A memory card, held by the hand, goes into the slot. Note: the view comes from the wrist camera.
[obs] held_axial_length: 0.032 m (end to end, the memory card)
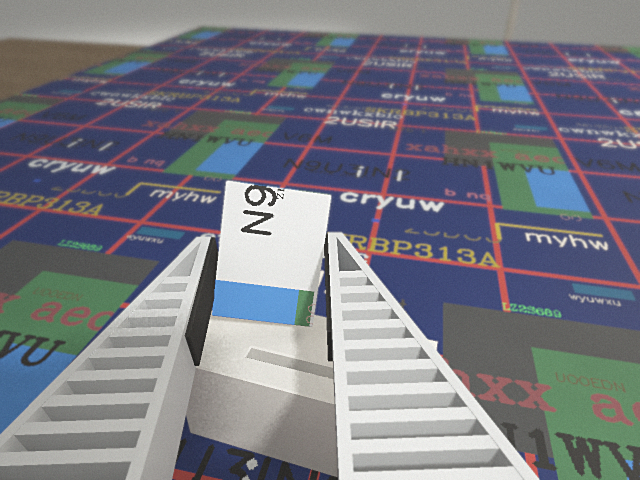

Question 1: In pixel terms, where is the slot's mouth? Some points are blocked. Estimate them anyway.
(299, 363)
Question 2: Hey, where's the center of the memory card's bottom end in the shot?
(262, 320)
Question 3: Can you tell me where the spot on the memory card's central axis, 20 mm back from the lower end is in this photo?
(273, 238)
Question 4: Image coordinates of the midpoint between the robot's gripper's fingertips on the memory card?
(271, 249)
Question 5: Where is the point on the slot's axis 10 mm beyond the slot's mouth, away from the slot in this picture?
(298, 331)
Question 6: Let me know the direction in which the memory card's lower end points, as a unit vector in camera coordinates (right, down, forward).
[-0.14, 0.98, 0.15]
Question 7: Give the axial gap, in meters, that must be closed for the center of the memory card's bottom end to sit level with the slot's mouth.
0.003 m
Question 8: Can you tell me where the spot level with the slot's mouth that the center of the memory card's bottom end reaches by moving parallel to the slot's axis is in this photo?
(263, 329)
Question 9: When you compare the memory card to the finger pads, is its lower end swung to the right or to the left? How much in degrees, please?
10 degrees left
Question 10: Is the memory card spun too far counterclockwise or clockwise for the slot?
Counterclockwise
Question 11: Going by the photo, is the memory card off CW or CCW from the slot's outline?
It's off 18° CCW.
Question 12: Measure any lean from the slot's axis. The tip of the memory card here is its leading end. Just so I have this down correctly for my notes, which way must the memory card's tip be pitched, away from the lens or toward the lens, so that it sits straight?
Away
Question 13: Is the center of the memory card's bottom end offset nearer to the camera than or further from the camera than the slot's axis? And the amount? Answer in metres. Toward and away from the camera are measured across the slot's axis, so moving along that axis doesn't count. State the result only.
0.012 m further
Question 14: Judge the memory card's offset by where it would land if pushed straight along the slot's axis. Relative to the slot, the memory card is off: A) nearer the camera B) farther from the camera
B
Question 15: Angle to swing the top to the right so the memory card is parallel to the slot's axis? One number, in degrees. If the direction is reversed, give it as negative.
-11
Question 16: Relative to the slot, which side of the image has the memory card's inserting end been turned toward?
Left
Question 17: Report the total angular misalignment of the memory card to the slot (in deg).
25
